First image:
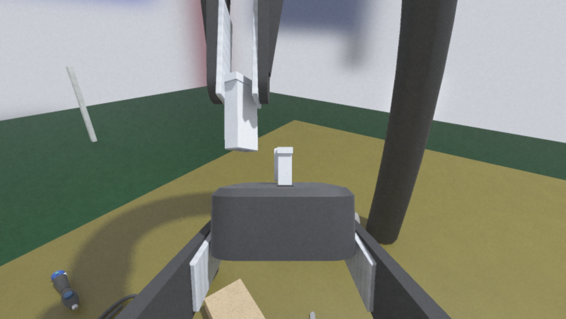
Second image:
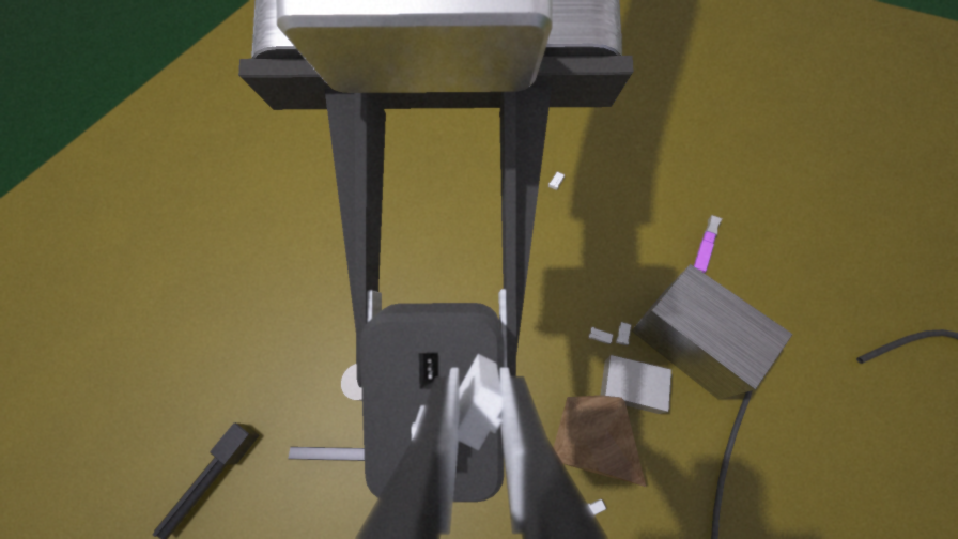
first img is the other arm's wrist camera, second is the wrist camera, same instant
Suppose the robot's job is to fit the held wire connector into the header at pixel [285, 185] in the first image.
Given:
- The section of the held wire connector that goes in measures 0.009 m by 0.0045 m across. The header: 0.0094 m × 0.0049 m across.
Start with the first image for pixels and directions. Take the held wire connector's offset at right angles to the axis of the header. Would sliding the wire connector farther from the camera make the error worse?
No
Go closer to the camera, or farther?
Farther.
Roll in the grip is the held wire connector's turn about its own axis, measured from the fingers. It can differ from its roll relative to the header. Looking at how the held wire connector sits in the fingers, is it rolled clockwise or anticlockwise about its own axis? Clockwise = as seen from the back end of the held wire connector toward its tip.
Clockwise
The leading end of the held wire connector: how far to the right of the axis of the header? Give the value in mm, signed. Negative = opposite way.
-12
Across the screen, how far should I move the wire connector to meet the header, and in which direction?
12 mm to the right
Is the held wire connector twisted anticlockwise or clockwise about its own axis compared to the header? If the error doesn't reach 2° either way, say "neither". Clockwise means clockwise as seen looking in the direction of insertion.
Clockwise
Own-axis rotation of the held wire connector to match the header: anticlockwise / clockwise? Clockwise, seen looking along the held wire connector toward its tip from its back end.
Anticlockwise
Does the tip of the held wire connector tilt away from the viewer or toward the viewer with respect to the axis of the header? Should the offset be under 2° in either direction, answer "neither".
neither
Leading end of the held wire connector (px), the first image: x=242, y=150
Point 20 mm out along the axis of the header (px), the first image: x=285, y=117
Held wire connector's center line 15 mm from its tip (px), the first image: x=241, y=98
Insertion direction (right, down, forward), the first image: [0.00, 1.00, -0.06]
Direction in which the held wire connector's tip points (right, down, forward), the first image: [0.02, 1.00, -0.08]
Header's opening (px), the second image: x=429, y=371
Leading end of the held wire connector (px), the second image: x=477, y=375
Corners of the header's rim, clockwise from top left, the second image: x=418, y=352, x=438, y=352, x=439, y=389, x=419, y=389
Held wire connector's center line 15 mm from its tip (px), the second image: x=479, y=405
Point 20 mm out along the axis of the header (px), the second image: x=416, y=405
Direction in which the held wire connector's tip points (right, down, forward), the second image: [-0.03, -0.11, 0.99]
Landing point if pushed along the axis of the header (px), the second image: x=477, y=361
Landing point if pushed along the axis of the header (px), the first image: x=241, y=186
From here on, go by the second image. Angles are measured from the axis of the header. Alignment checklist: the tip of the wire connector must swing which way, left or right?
right
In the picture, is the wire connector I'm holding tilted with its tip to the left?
Yes
